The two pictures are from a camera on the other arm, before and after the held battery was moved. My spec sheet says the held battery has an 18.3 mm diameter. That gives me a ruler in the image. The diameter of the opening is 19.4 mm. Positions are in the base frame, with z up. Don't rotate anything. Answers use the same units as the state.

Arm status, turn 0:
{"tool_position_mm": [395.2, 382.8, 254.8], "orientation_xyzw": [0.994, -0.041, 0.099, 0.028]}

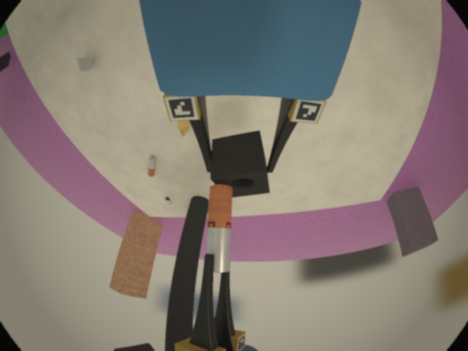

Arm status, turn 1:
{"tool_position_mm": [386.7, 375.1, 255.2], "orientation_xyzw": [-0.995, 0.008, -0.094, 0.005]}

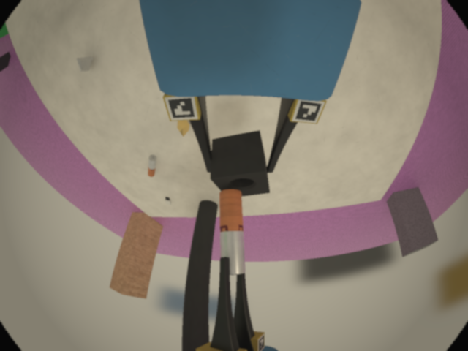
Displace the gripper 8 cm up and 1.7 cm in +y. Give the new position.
[386.7, 392.1, 335.2]

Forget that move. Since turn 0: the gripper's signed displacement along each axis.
[-8.5, -7.7, 0.4]
